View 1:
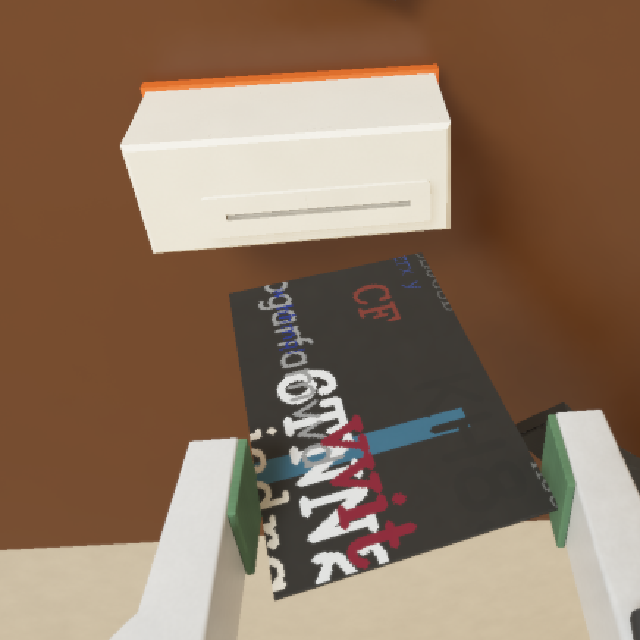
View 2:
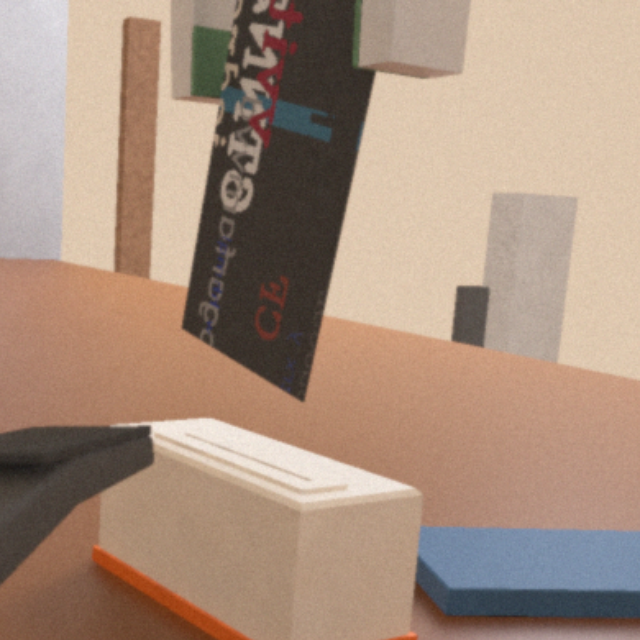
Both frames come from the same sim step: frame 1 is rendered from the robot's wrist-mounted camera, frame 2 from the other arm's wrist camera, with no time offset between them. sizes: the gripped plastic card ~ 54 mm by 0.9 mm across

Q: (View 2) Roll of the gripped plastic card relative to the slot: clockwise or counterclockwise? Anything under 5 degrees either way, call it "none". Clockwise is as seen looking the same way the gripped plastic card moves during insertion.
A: none
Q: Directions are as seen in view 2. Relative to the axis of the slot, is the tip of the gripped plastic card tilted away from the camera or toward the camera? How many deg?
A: Away, 9 degrees
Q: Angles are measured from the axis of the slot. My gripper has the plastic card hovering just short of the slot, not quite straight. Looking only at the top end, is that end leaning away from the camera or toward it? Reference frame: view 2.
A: Toward the camera.
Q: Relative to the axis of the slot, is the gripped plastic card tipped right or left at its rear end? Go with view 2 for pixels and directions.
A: Right
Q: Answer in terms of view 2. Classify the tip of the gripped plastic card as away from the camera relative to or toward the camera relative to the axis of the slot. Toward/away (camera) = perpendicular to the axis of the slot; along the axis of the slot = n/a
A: Toward
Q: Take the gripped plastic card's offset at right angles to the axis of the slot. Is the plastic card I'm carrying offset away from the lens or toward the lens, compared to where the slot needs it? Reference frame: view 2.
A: It's offset toward the lens.
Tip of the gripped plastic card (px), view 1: x=328, y=273
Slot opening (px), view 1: x=319, y=210
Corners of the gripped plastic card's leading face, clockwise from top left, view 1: x=234, y=291, x=416, y=253, x=416, y=255, x=234, y=294
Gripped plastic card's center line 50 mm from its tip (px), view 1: x=374, y=405
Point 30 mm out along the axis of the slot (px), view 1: x=319, y=273
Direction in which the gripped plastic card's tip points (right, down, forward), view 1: [-0.31, -0.54, 0.78]
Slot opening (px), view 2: x=243, y=455
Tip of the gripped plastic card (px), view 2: x=238, y=362
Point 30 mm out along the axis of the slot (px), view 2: x=250, y=339
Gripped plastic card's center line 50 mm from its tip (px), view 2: x=277, y=159
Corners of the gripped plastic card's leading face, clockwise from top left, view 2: x=183, y=330, x=186, y=330, x=300, y=400, x=297, y=400
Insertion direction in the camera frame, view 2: [-0.06, 0.98, 0.21]
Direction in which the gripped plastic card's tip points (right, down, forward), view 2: [-0.17, 0.92, 0.35]
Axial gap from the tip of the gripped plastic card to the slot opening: 24.4 mm
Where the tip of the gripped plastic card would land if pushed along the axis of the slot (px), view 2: x=232, y=458
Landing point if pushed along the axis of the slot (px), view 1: x=327, y=223
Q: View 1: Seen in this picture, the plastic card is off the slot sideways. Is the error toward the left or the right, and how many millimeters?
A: Toward the right, 2.4 mm
